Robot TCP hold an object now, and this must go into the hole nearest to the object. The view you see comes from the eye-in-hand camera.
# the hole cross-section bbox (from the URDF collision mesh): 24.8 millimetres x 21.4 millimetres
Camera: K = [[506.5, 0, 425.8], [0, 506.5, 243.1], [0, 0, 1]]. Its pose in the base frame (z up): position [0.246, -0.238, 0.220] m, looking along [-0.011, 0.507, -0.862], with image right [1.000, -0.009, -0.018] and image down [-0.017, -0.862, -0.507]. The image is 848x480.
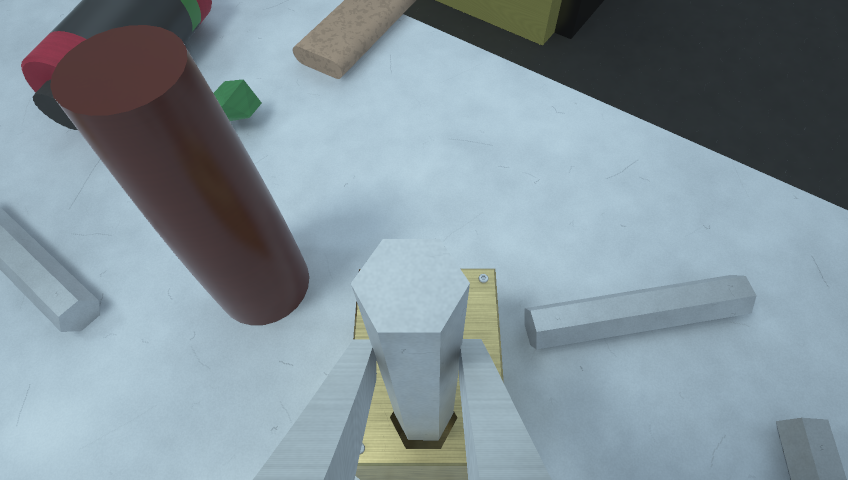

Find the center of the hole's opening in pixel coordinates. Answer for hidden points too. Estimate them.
[423, 417]
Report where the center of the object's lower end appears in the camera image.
[423, 413]
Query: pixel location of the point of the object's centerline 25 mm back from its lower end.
[421, 396]
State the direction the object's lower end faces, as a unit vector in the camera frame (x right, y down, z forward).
[0.02, 0.50, 0.86]
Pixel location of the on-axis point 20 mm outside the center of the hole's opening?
[422, 404]
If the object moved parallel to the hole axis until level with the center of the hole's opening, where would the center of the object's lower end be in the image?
[423, 414]
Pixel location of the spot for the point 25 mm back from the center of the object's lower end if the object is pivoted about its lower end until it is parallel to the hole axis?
[421, 396]
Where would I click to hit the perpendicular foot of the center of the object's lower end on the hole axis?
[423, 416]
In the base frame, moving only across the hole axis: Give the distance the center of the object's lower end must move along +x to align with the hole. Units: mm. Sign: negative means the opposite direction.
-0.1
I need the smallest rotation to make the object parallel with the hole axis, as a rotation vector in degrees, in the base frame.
[0, 0, 0]
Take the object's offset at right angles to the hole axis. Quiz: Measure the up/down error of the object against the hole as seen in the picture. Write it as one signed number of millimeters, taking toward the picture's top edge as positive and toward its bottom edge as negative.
+1.1 mm
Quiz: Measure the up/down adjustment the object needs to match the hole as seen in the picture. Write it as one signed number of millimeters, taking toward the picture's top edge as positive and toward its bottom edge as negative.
-1.1 mm
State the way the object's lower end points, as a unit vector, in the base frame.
[0.00, 0.00, -1.00]
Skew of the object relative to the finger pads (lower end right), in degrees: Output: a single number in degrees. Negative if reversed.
0
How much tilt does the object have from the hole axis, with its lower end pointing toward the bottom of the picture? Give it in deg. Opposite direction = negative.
0
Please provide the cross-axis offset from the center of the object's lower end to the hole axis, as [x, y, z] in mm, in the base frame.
[-0.1, -1.1, 0.0]
